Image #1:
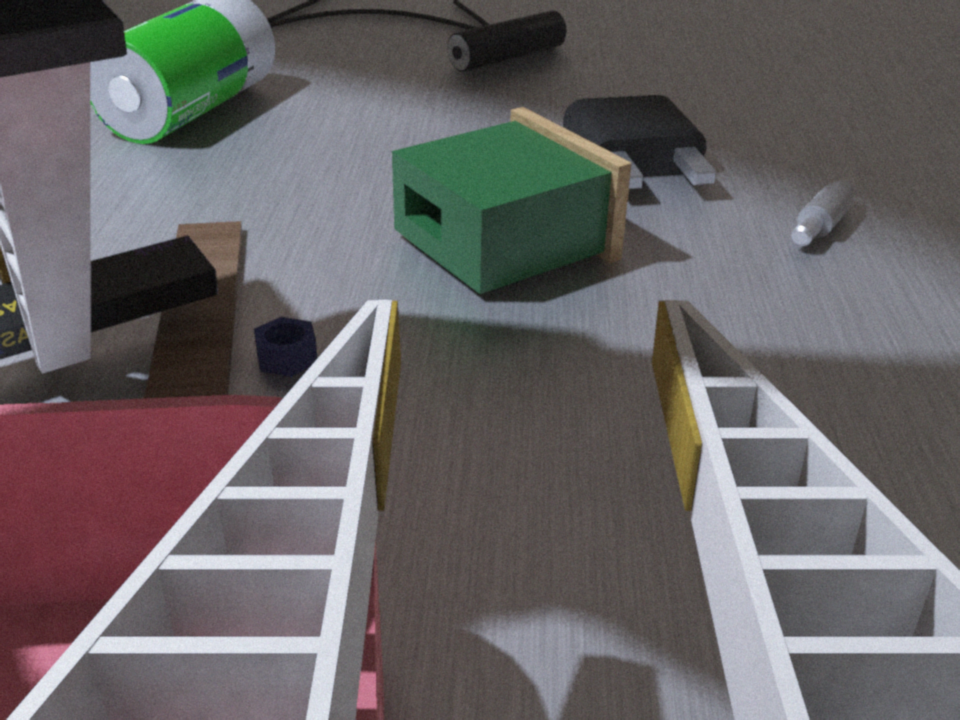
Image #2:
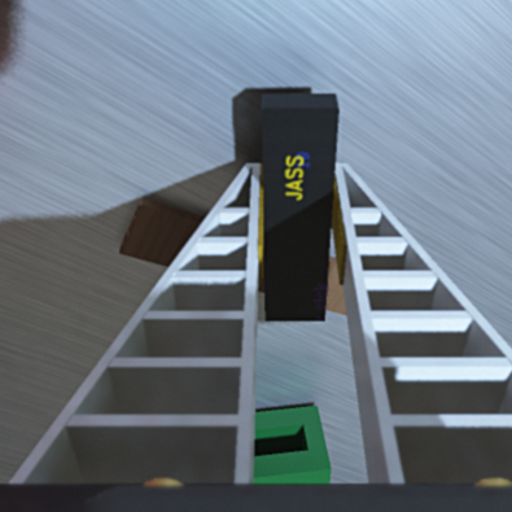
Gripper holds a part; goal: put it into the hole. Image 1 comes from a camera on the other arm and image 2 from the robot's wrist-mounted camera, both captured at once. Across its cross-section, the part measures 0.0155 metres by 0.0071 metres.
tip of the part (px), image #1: (203, 264)
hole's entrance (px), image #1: (422, 212)
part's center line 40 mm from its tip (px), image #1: (24, 314)
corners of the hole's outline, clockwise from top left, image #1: (404, 183), (441, 208), (441, 242), (404, 215)
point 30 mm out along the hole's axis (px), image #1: (316, 242)
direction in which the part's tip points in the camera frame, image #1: [0.82, -0.31, 0.48]
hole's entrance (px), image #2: (278, 440)
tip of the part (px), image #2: (294, 311)
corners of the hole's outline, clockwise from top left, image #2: (249, 430), (303, 424), (308, 450), (252, 456)
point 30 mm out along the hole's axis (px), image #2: (279, 378)
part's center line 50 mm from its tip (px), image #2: (298, 146)
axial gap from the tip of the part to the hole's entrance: 57.0 mm
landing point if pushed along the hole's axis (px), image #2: (290, 439)
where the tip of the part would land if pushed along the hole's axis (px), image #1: (414, 205)
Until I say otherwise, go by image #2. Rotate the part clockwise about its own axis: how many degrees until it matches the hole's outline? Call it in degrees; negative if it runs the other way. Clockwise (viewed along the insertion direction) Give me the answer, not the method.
-7
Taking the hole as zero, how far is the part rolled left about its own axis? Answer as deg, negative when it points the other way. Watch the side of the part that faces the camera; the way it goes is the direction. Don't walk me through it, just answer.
7
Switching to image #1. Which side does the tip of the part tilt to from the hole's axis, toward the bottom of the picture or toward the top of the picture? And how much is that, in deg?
0°
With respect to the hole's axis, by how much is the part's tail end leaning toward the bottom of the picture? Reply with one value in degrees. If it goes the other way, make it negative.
0
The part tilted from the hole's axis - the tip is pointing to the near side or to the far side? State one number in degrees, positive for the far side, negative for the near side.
0
